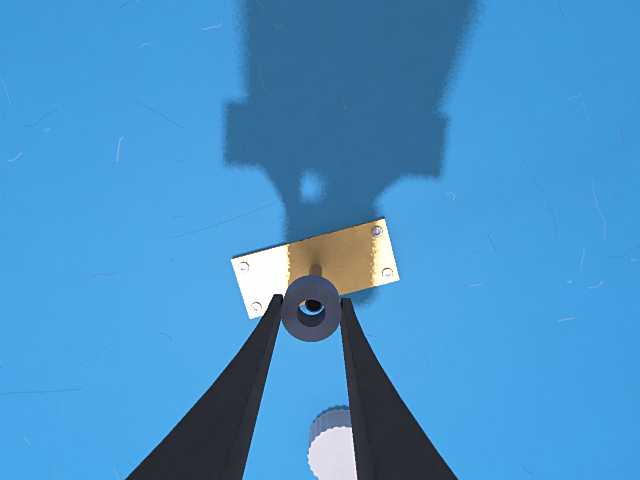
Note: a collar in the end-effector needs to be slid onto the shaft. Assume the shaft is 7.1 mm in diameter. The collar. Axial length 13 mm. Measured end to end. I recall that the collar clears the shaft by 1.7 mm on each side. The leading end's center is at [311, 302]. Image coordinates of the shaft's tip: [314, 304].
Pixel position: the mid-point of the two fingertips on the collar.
[311, 306]
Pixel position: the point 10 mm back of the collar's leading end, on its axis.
[311, 310]
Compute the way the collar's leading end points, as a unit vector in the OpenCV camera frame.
[0.00, -0.17, 0.98]
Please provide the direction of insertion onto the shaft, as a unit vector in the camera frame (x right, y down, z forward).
[0.00, -0.18, 0.98]
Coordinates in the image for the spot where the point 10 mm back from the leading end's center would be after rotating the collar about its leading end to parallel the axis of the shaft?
[311, 311]
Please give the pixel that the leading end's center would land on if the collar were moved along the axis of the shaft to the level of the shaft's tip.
[311, 301]
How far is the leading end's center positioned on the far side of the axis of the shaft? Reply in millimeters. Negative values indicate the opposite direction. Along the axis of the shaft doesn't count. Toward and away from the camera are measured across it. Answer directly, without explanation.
-1.0
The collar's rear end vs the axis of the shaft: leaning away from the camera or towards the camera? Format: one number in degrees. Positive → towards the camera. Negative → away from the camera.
0
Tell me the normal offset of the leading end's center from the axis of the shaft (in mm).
1.4
